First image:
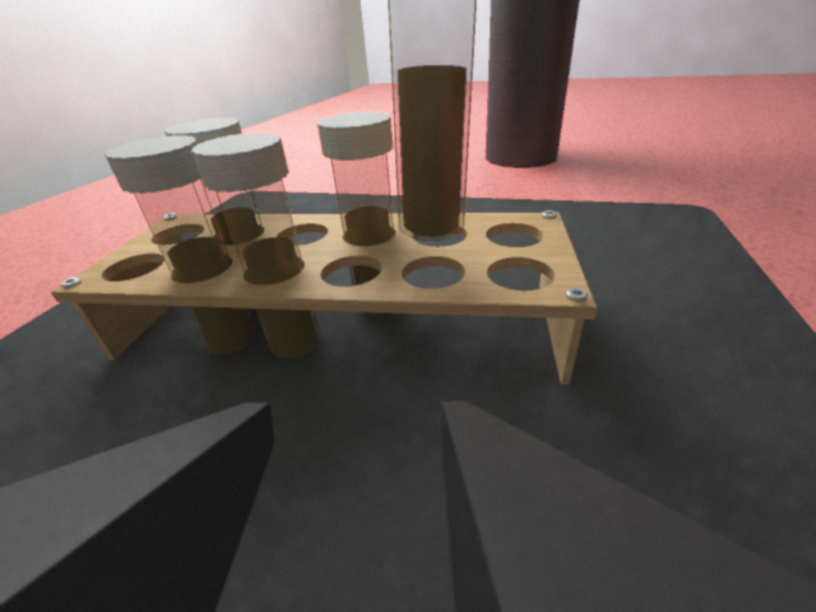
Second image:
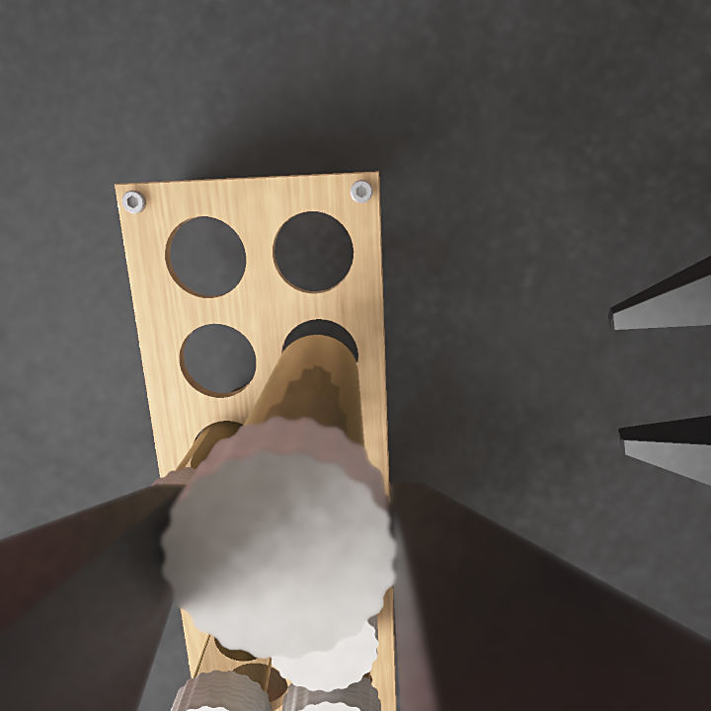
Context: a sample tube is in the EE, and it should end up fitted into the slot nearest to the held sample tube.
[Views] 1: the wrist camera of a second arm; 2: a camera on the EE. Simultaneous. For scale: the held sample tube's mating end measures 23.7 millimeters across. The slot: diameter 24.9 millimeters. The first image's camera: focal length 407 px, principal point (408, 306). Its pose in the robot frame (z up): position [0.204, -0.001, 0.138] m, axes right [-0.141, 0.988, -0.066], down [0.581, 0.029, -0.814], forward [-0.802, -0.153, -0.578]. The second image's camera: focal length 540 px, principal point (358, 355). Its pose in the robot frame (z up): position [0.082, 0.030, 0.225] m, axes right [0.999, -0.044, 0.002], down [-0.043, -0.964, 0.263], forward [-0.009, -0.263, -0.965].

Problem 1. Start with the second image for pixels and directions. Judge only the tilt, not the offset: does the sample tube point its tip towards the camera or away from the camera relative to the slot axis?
away

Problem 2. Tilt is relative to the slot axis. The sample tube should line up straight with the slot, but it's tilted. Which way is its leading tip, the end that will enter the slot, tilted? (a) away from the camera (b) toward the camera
a

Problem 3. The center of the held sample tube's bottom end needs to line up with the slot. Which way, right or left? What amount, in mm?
1 mm left

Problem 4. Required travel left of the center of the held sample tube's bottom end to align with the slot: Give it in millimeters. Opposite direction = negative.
1

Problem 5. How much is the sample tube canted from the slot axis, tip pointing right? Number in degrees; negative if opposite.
-1

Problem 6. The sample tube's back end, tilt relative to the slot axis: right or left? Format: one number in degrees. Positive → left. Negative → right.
-1
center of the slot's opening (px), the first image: (433, 271)
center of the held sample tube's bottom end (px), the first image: (431, 227)
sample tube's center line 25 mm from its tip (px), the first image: (431, 156)
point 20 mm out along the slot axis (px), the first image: (431, 223)
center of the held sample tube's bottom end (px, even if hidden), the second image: (317, 374)
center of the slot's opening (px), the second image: (319, 357)
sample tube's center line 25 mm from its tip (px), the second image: (312, 401)
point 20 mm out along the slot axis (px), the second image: (315, 375)
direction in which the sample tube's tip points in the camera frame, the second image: [-0.02, -0.23, 0.97]
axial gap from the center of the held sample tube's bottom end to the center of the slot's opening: 19 mm
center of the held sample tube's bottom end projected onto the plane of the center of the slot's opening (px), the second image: (321, 357)
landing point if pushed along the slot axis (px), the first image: (432, 272)
